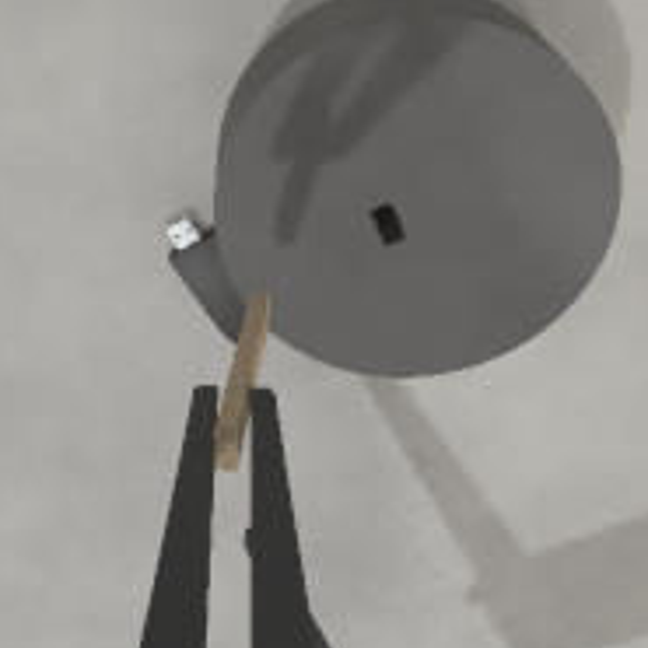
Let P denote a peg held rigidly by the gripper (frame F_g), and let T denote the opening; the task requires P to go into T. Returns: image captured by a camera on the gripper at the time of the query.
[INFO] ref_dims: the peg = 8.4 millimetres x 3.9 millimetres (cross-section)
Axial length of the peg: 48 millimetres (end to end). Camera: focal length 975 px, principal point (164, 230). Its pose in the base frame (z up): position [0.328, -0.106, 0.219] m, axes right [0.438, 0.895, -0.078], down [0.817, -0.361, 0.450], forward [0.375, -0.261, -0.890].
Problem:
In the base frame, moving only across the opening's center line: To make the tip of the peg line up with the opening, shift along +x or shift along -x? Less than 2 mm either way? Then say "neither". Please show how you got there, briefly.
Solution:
Move right ≈ 29.0 mm, along [0.25, 0.97, 0.00]
Move farther from the camera ≈ -4.5 mm, along [0.97, -0.25, 0.00]
x: 29.0 × 0.25 + -4.5 × 0.97 = 2.9 mm
So: +x

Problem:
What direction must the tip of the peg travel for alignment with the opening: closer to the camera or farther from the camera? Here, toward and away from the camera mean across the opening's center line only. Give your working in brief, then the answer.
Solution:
Leading end at (259, 313), opening at (388, 225)
Gap along the axis ≈ 21.9 mm
Pushed straight in, it lands at (258, 261)
Its miss has a component of 18.2 px farther from the camera
Scale that way ≈ 4.03 px/mm
Offset = 18.2 / 4.03 = 4.5 mm
So: closer

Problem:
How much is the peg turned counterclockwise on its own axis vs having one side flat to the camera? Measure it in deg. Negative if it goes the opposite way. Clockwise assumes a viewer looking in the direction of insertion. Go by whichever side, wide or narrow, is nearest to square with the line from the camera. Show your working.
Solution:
Across its leading end, its midline runs from (249, 312) to (269, 314)
Square to the camera, that would run from (250, 310) to (268, 315)
So it's rolled about 10° counterclockwise
So: 10

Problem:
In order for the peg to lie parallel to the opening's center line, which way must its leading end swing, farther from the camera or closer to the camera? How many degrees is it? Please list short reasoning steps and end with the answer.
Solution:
Leading end at (259, 313)
30 mm back along its center line: (240, 390)
If it were straight, that would be at (260, 403)
The difference has a component of 14.2 px closer to the camera
At about 4.7 px/mm, that's 14.2 / 4.7 = 3.0 mm
Its back end leans asin(3.0 / 30) = 6° that way, so its leading end points farther from the camera
So: closer, 6°

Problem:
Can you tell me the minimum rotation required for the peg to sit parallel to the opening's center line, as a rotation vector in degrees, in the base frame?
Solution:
[-4, 7, 0]

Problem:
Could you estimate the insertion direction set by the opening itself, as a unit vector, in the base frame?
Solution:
[0.00, 0.00, -1.00]

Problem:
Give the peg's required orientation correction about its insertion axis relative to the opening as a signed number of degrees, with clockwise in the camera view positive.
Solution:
-25°

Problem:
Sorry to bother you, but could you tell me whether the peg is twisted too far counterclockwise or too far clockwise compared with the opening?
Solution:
Clockwise

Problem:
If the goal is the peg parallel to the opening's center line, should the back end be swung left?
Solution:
no

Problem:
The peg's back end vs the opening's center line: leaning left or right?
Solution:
left

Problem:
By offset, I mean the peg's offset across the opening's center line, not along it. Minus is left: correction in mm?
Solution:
29.0 mm

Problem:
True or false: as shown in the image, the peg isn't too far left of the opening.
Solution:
False
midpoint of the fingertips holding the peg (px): (234, 394)
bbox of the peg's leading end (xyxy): [249, 293, 269, 332]
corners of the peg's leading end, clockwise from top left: (250, 293), (269, 295), (268, 332), (249, 330)
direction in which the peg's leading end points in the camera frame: [0.20, -0.37, 0.91]
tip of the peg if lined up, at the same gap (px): (402, 274)
